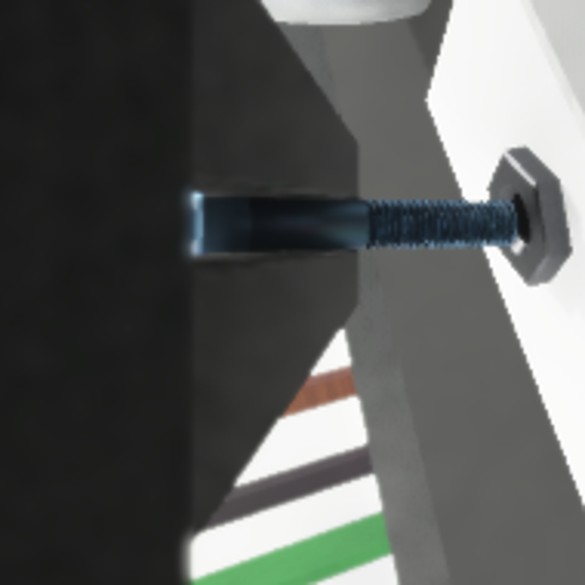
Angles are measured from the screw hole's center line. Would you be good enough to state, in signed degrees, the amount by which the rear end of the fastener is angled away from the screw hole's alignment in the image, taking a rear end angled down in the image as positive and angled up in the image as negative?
-12°

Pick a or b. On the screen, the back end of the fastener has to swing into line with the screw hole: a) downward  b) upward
a
